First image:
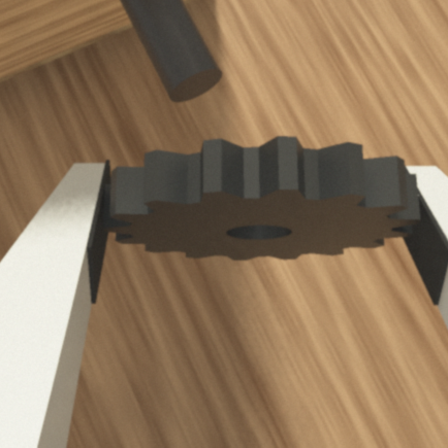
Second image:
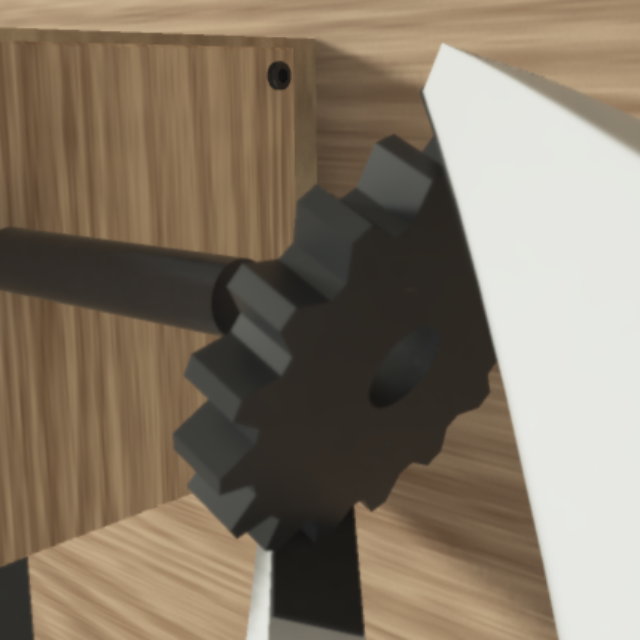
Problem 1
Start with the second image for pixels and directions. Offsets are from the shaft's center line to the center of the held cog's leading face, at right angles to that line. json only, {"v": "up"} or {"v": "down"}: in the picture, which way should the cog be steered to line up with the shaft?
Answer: {"v": "up"}
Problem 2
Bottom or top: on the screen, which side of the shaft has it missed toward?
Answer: bottom
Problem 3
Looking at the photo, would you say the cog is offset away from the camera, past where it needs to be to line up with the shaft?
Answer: No
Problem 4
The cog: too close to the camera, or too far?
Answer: Too close
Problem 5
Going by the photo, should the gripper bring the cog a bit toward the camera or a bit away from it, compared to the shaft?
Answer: A bit away from the camera, 4.6 mm.
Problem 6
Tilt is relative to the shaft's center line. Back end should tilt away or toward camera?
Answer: toward
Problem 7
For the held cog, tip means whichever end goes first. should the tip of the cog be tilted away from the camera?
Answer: yes
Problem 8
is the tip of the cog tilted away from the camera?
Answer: no
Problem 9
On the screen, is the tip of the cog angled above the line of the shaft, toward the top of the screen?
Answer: Yes
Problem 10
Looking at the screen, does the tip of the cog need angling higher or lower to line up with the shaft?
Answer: Lower
